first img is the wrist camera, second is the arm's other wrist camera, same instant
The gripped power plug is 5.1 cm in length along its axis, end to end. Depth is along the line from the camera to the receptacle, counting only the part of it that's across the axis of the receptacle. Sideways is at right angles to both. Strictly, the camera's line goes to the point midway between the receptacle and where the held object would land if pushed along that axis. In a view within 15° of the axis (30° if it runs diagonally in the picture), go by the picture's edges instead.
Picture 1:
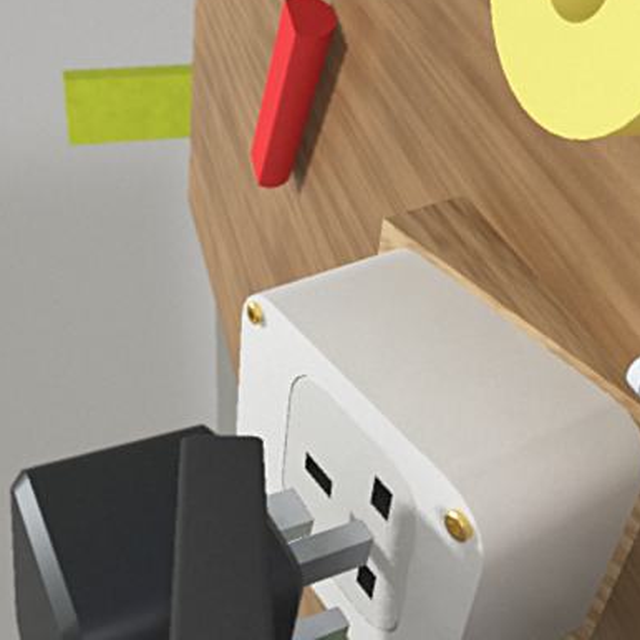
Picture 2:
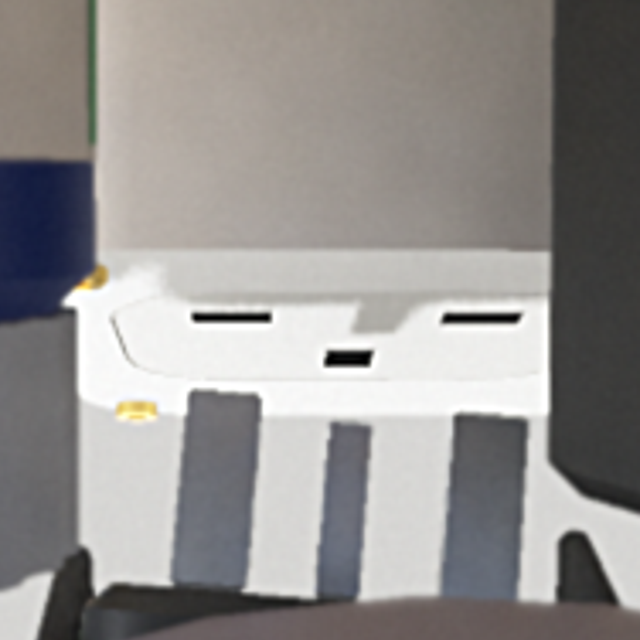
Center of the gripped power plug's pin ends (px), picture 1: (324, 541)
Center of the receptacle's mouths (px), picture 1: (341, 502)
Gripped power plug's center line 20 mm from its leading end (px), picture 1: (222, 576)
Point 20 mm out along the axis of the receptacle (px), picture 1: (249, 545)
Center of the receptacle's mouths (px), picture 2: (351, 341)
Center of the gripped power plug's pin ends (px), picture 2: (352, 414)
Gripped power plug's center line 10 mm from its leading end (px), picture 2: (344, 527)
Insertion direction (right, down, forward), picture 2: [0.00, -0.97, 0.24]
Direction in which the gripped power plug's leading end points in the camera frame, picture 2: [0.08, -0.98, 0.17]
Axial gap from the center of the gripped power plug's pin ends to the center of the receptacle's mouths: 8 mm
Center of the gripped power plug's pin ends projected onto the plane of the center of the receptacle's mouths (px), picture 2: (352, 327)
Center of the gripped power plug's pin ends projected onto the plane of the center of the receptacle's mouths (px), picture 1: (360, 524)
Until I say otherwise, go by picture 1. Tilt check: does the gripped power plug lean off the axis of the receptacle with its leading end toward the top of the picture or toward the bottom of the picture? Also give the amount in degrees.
6° down
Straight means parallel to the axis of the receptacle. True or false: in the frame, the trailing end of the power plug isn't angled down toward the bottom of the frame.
True
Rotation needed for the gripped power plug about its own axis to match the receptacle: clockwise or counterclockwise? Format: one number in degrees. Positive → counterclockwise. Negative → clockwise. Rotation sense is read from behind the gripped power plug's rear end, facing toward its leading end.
0
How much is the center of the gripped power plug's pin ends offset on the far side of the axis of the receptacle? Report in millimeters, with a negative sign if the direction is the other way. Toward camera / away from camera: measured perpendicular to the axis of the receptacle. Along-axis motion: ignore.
-3
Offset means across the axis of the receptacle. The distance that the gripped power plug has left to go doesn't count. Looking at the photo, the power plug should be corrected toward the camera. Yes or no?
No
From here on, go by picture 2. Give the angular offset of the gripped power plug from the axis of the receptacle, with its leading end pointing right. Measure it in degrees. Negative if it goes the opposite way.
5
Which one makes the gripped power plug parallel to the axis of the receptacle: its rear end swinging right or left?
Right
